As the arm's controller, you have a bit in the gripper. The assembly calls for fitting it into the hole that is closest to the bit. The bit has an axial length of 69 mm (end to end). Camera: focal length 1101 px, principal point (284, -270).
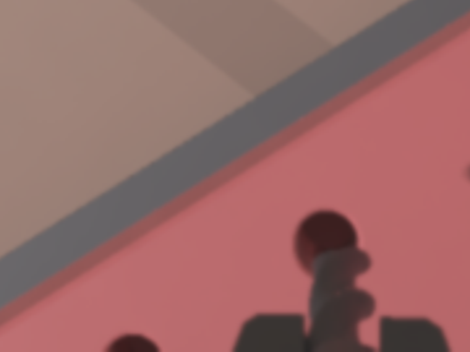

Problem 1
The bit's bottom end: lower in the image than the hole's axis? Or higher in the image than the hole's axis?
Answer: higher
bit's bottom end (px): (342, 263)
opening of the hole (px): (327, 244)
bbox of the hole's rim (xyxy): [295, 210, 359, 279]
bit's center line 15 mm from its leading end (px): (342, 301)
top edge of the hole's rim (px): (327, 210)
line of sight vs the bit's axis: 13 degrees
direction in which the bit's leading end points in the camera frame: [0.05, 0.23, 0.97]
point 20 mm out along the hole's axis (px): (324, 286)
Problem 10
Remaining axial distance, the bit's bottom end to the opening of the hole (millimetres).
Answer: Hard to tell from nearly end-on: probably 9 to 25 mm. A look from the side would settle it.
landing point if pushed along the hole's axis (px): (342, 234)
